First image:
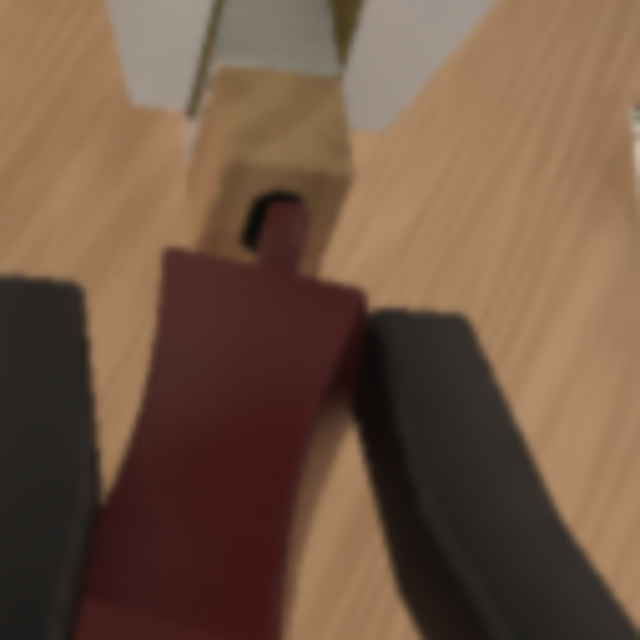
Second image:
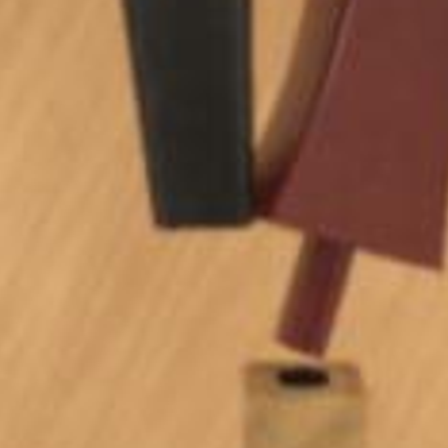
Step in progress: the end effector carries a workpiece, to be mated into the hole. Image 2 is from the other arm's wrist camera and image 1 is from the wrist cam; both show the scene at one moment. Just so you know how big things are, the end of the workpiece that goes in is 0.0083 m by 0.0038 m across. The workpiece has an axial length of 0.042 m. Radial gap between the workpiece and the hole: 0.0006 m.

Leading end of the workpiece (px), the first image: (291, 228)
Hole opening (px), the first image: (272, 223)
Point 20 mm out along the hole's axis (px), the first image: (292, 413)
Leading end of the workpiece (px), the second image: (298, 350)
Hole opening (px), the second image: (303, 377)
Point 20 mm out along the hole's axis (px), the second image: (303, 165)
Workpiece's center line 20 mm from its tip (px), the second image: (359, 139)
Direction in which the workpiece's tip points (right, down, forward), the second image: [-0.28, 0.95, 0.11]
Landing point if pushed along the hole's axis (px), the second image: (298, 385)
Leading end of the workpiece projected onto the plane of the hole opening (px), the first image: (288, 198)
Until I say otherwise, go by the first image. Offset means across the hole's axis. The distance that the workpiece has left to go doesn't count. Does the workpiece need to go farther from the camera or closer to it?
Farther from the camera, by 3 mm.
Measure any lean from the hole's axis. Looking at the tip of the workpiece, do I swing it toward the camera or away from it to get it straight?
Away
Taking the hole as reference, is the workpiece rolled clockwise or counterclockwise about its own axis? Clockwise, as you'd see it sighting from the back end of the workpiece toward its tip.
Counterclockwise
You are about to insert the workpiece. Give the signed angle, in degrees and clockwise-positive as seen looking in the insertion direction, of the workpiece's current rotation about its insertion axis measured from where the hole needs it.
-13.4°
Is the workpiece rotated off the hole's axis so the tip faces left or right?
Right
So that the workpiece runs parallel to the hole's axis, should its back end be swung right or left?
Right
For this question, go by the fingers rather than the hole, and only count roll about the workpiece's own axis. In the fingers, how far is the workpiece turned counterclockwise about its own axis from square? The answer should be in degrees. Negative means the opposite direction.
13.1
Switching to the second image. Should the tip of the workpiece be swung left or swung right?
It should be swung right.
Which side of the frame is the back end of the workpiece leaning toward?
Right
